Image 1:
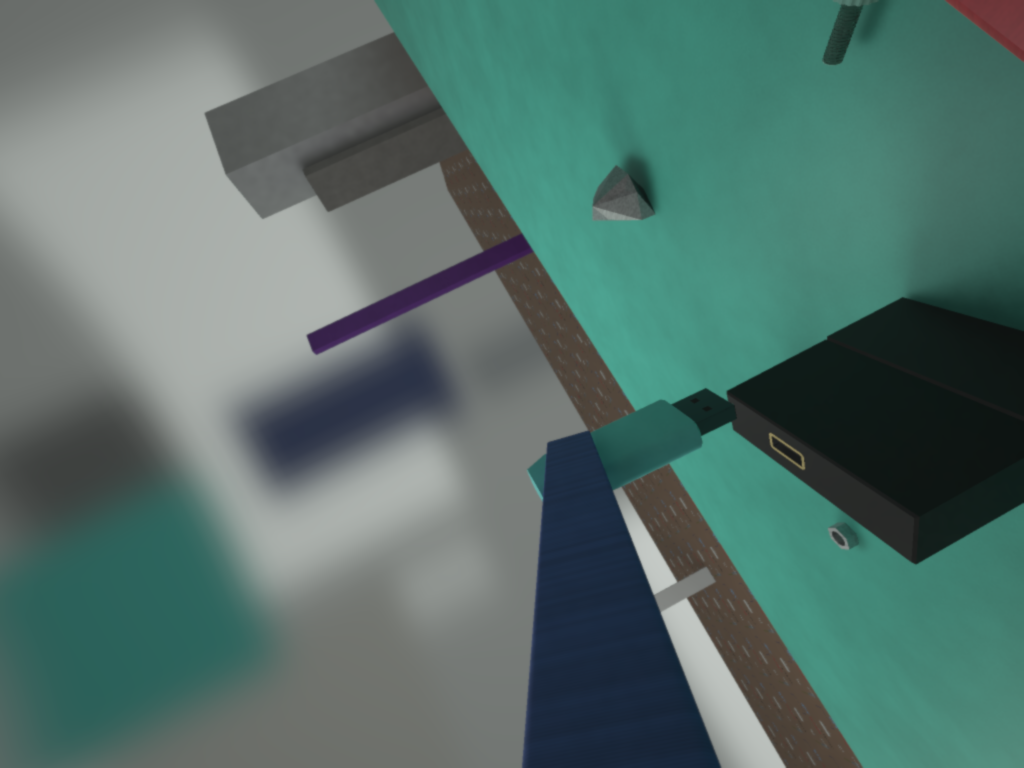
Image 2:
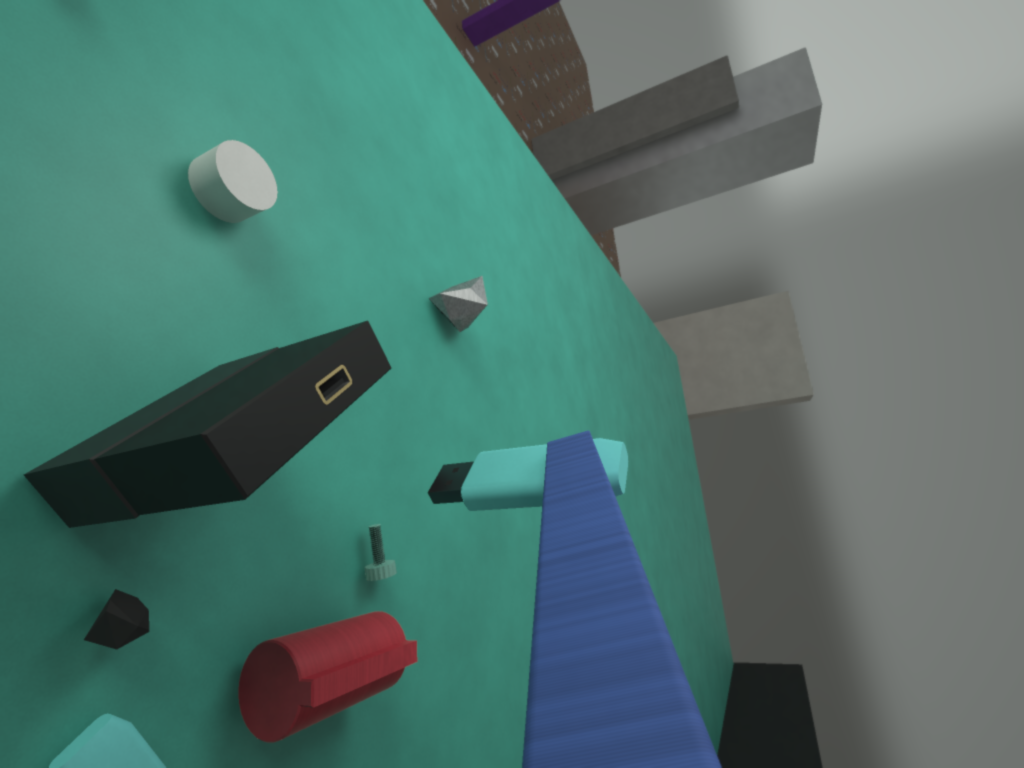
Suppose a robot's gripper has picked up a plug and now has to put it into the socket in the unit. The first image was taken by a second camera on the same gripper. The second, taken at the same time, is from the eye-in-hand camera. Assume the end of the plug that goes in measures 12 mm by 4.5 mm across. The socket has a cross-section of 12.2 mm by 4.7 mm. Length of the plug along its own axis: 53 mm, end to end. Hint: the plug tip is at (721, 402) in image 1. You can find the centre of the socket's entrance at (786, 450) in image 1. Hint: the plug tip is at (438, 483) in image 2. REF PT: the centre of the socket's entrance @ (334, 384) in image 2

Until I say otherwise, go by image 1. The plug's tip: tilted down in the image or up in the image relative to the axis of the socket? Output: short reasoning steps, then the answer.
Tip at (721, 402)
50 mm back along its center line: (549, 485)
If it were straight, that would be at (551, 491)
The difference has a component of 5.9 px up in the image
At about 4.04 px/mm, that's 5.9 / 4.04 = 1.5 mm
Its rear end leans asin(1.5 / 50) = 2° that way, so its tip points down in the image
=> Down
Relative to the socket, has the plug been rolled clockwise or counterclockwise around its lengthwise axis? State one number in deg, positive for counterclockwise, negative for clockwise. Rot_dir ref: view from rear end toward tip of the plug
4
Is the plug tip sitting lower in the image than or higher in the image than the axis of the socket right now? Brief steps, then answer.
Tip at (721, 402), socket at (786, 450)
Gap along the axis ≈ 21.6 mm
Pushed straight in, it lands at (791, 366)
Its miss has a component of 72.7 px up in the image
Scale that way ≈ 3.68 px/mm
Offset = 72.7 / 3.68 = 19.8 mm
=> Higher
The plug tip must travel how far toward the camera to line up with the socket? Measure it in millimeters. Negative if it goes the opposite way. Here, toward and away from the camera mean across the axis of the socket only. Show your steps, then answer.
Image 1: tip at (721, 402), socket at (786, 450)
Image 2: tip at (438, 483), socket at (334, 384)
Let g be the gap along the axis, d the offset away from image 1's camera, and s the offset downward in image 1
s ≈ -19.8 mm
In image 1 it looks 6.0 mm out along the axis: 0.9 g + 0.44 d + 0.03 s = 6.0
In image 2 it looks 34.8 mm across the axis (down is positive): -0.9 d - 0.43 s = 34.8
Solving: g = 21.6 mm, d = -29.2 mm
=> -29.2
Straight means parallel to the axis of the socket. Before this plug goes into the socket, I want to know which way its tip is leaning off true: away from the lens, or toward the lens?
Away from the lens
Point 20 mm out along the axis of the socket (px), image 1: (730, 480)
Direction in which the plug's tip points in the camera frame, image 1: [0.91, -0.41, 0.10]
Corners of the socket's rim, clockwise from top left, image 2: (317, 386), (342, 367), (350, 381), (325, 401)
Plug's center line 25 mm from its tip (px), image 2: (517, 476)
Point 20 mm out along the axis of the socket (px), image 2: (389, 370)
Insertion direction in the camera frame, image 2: [-0.89, 0.19, 0.41]
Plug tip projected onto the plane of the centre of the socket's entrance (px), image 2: (378, 491)
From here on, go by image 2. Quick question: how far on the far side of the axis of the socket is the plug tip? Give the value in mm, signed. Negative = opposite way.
10.4
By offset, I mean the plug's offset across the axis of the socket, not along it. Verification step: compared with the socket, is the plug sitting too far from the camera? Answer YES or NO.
YES
